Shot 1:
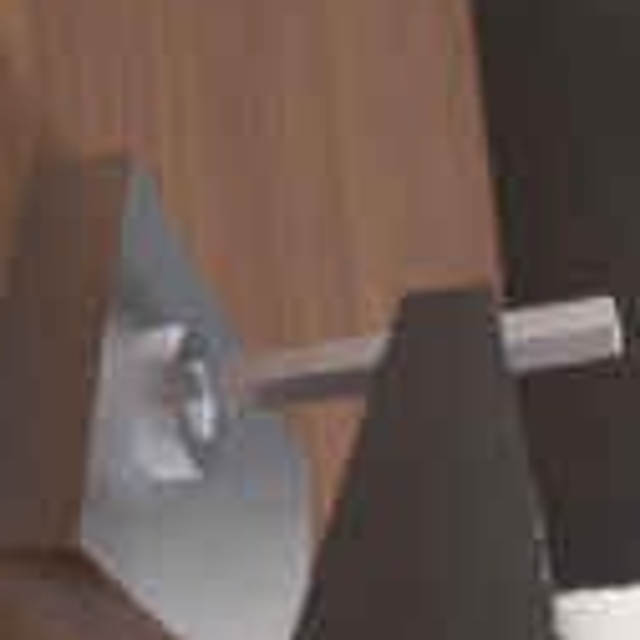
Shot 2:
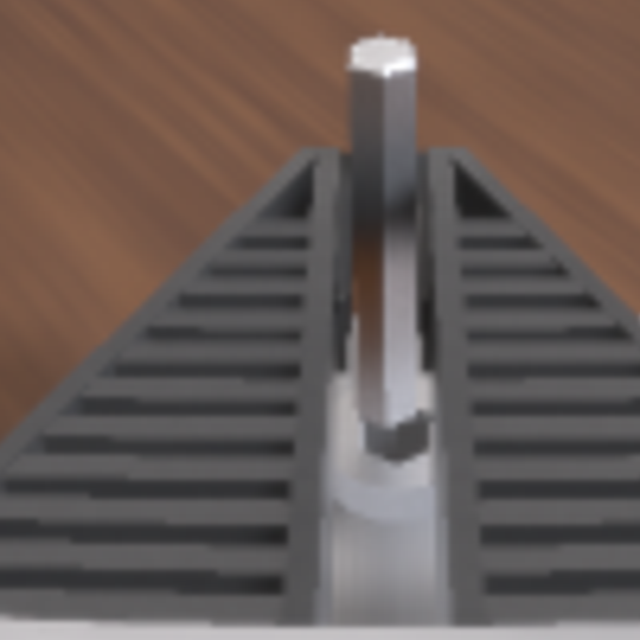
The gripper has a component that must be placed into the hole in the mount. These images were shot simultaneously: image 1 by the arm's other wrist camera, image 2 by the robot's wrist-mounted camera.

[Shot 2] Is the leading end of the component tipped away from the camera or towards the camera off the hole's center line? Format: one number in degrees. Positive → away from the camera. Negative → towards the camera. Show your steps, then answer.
Leading end at (385, 409)
30 mm back along its center line: (383, 118)
If it were straight, that would be at (386, 132)
The difference has a component of 15.0 px away from the camera
At about 7.31 px/mm, that's 15.0 / 7.31 = 2.1 mm
Its rear end leans asin(2.1 / 30) = 4° that way, so its leading end points towards the camera
So: -4
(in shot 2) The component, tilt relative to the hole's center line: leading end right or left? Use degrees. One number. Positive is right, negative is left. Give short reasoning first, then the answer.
Leading end at (385, 409)
30 mm back along its center line: (383, 118)
If it were straight, that would be at (386, 132)
The difference has a component of 3.4 px left
At about 12.87 px/mm, that's 3.4 / 12.87 = 0.3 mm
Its rear end leans asin(0.3 / 30) = 1° that way, so its leading end points right
So: 1
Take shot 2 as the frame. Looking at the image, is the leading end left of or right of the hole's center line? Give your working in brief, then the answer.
Leading end at (385, 409), hole at (397, 432)
Gap along the axis ≈ 2.4 mm
Pushed straight in, it lands at (385, 427)
Its miss has a component of 11.5 px left
Scale that way ≈ 11.1 px/mm
Offset = 11.5 / 11.1 = 1.0 mm
So: left
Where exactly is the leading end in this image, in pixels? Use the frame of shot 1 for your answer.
(221, 388)
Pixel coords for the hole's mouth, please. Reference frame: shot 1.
(200, 401)
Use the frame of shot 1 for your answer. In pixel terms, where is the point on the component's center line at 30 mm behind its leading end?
(550, 336)
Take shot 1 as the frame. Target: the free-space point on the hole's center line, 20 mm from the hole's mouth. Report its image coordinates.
(414, 382)
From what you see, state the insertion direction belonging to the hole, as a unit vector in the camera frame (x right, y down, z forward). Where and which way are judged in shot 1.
[-0.98, 0.11, 0.14]
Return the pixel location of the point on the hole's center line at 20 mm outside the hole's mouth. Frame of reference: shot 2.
(398, 261)
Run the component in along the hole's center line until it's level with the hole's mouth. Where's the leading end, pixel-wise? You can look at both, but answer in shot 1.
(197, 390)
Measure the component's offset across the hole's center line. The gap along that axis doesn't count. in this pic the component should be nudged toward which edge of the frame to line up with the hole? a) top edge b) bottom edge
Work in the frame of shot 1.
b
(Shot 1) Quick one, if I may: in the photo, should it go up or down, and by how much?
Down, 1.0 mm
